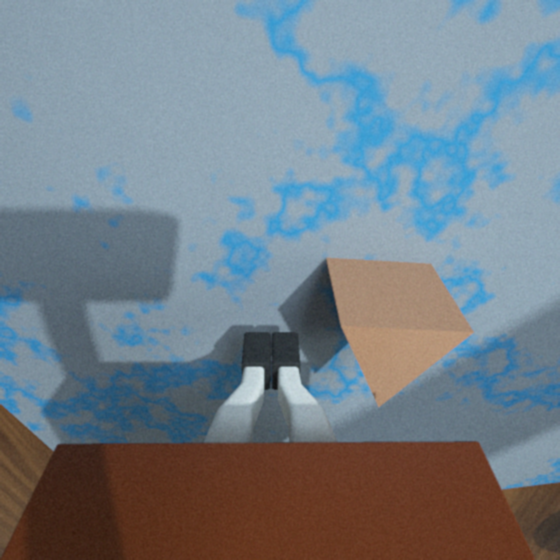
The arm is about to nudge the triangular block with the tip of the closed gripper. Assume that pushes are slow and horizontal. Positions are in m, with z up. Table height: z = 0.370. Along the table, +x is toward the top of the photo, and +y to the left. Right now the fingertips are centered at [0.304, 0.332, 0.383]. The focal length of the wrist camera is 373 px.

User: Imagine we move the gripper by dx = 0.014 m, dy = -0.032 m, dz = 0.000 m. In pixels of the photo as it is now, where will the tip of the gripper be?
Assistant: [363, 315]

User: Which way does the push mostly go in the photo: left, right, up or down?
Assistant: right

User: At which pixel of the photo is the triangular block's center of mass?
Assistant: [383, 318]

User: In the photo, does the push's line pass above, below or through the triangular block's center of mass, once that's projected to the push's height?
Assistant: Through it

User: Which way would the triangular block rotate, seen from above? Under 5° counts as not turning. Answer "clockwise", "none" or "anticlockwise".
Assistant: none

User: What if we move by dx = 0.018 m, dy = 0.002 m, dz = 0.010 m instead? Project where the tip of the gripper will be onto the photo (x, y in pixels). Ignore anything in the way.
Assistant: [263, 328]
